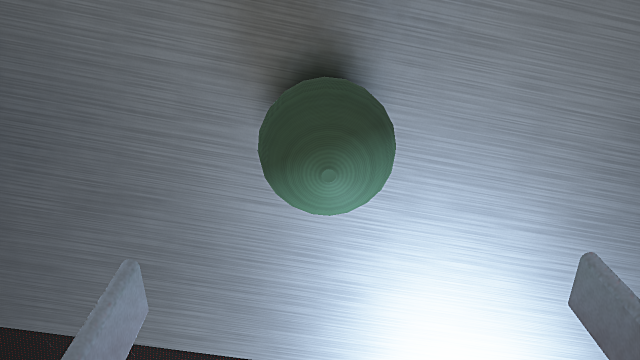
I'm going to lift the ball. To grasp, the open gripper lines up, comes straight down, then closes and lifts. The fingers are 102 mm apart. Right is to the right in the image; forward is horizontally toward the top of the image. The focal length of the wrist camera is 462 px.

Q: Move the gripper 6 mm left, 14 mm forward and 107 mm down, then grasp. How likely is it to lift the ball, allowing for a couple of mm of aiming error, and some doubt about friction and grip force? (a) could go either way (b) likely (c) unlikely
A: c
